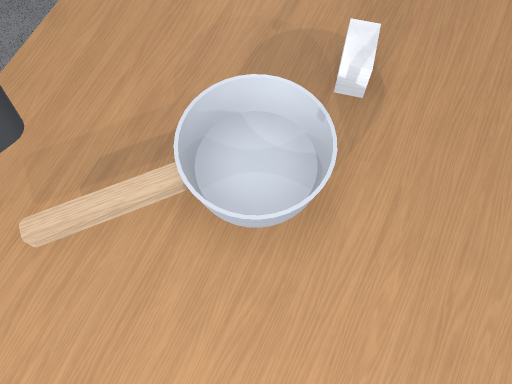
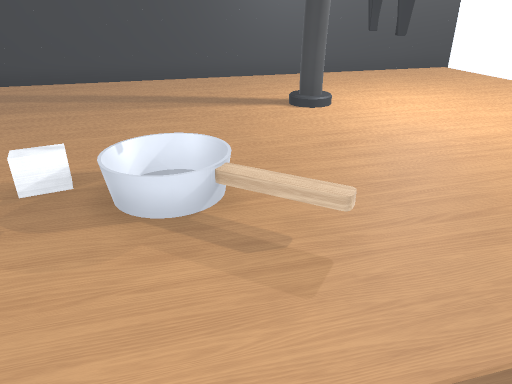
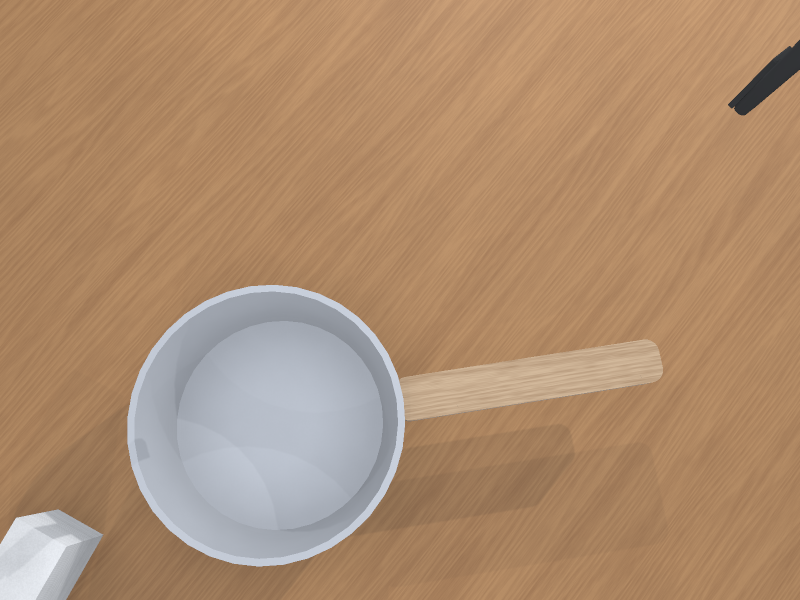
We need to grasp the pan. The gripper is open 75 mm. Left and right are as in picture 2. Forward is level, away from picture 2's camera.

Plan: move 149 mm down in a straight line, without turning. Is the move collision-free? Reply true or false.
true
